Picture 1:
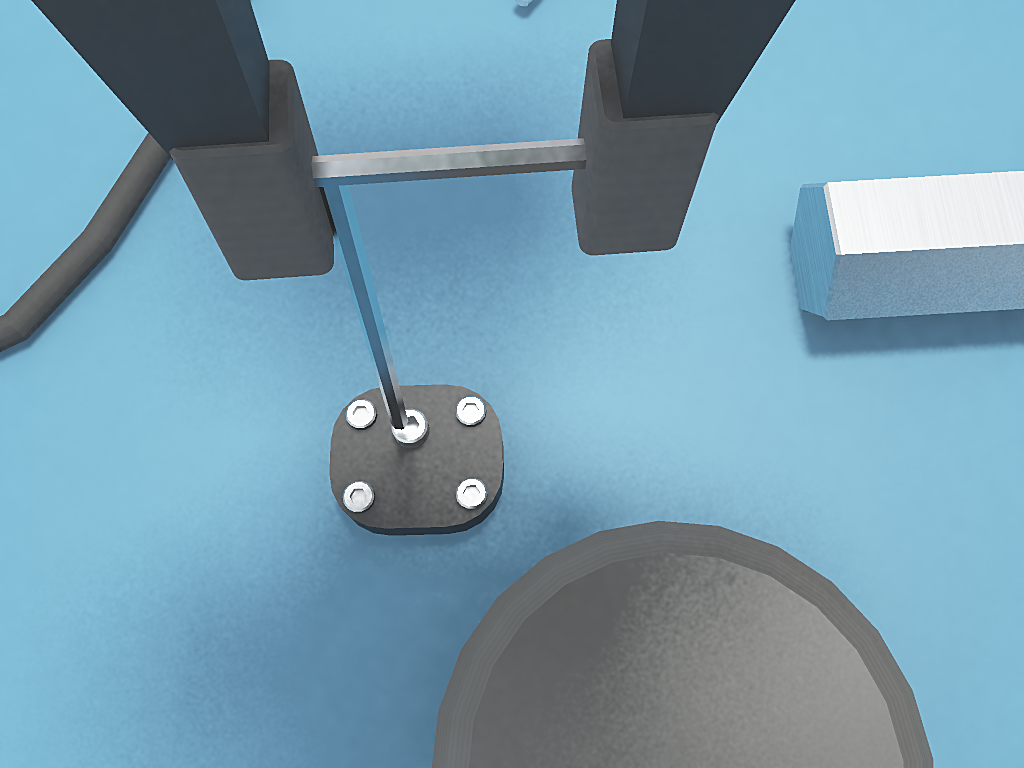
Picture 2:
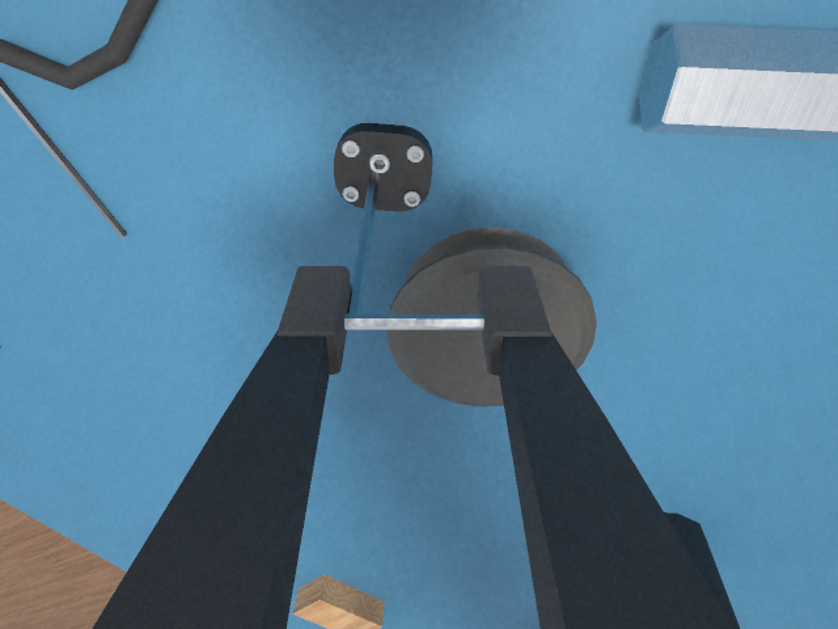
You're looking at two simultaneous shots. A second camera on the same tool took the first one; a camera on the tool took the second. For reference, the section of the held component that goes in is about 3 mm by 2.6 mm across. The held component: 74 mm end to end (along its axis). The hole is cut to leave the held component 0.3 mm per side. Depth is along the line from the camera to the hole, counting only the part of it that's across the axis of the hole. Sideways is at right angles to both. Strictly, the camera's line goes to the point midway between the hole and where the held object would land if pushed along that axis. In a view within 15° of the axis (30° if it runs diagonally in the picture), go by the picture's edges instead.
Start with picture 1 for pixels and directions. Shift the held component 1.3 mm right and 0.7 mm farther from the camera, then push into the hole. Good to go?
Not yet. Tilt the held component's rear end 3° left and 2° closer to the camera, pivoting on its tip. Roll it 4° clockwise, as seen from its rear end. Then make that move, and slide it straight in.
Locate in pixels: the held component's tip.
(399, 422)
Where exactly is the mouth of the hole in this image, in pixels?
(409, 425)
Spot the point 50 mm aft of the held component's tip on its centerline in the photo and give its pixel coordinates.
(360, 280)
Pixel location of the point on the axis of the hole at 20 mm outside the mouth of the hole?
(393, 387)
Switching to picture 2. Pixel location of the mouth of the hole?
(379, 164)
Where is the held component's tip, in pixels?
(374, 176)
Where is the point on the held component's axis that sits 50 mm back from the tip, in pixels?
(361, 262)
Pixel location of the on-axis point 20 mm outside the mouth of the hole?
(373, 195)
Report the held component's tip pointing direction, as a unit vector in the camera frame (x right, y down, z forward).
[0.01, -0.59, 0.81]
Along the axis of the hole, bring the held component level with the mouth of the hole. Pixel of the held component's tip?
(376, 168)
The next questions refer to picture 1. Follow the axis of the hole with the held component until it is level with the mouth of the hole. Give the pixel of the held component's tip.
(403, 431)
